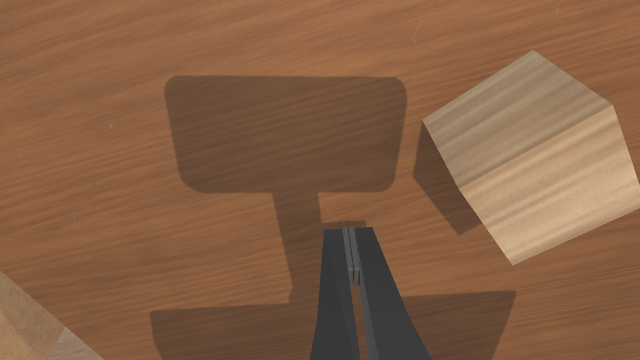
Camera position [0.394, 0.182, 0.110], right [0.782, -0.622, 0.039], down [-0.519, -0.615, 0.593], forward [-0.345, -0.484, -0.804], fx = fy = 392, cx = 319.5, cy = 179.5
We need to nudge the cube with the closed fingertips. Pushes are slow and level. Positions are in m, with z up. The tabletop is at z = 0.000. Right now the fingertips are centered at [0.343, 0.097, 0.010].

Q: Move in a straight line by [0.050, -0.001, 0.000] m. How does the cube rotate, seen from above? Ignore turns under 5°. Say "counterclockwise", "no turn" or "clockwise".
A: no turn

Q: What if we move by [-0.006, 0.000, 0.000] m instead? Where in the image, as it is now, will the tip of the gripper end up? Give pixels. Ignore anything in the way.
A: [334, 242]

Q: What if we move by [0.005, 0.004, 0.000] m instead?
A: [352, 221]
